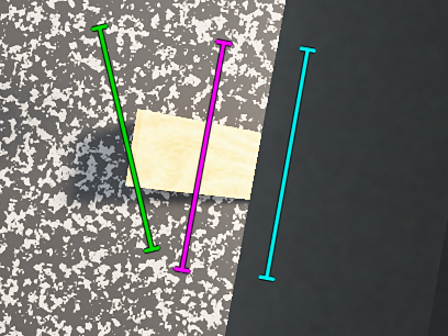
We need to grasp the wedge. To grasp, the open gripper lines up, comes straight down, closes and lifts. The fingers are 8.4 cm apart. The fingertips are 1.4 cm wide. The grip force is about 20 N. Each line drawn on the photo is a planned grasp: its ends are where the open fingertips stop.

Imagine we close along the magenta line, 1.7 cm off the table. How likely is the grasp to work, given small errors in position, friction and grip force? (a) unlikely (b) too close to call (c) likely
c
